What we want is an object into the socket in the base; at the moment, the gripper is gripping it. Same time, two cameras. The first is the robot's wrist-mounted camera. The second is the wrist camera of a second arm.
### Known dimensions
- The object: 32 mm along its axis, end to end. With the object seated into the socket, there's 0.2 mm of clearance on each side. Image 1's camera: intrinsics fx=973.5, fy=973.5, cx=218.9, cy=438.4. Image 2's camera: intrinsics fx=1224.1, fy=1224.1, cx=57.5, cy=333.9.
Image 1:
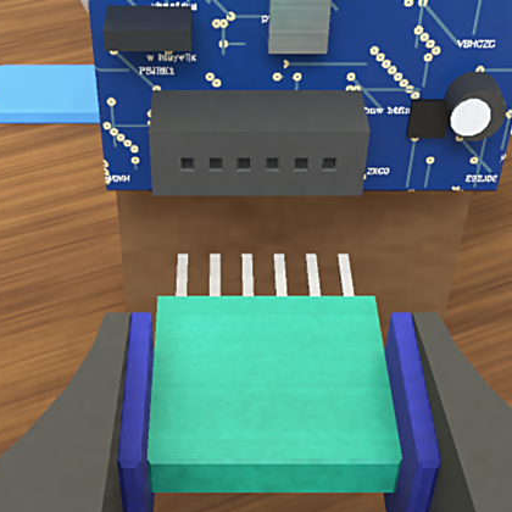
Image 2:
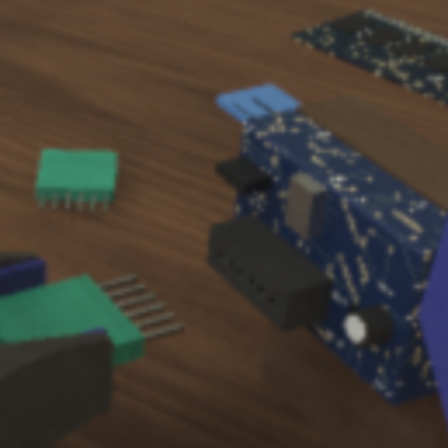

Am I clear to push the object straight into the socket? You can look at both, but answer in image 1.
Yes. It's lined up and straight, so push it straight in.

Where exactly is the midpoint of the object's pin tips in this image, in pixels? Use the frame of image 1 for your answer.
(262, 258)

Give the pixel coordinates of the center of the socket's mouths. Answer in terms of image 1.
(258, 164)

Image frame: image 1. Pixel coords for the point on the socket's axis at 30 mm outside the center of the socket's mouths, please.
(266, 324)

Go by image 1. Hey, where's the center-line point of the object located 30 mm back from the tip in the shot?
(273, 464)

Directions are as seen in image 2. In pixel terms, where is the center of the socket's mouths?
(245, 277)

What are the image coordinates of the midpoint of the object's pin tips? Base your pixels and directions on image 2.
(158, 301)

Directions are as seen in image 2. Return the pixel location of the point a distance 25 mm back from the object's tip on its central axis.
(36, 337)

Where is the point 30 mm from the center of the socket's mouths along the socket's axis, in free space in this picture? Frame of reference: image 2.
(105, 317)

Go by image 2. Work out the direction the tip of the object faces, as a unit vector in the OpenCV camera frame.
[0.90, -0.26, 0.36]

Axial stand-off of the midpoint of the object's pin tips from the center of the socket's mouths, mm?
18.9 mm

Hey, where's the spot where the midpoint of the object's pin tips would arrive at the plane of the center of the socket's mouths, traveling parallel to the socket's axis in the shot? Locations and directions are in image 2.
(245, 277)

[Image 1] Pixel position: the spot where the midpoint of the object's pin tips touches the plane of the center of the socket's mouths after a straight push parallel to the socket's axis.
(258, 164)
